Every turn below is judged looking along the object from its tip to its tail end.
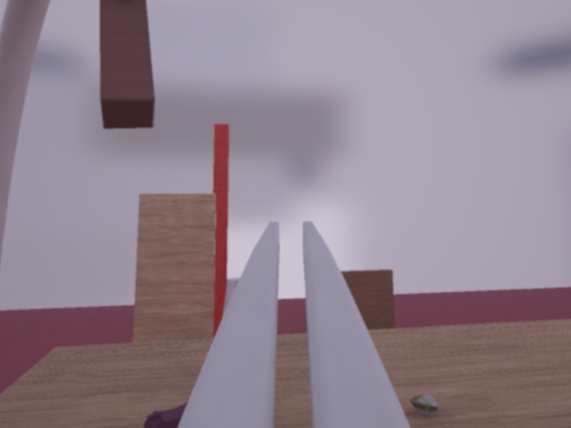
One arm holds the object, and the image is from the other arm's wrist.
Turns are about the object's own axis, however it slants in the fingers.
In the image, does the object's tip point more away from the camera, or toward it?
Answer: Toward
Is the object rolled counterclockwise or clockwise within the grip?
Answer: Counterclockwise
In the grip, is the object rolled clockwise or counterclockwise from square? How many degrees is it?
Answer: 11° counterclockwise
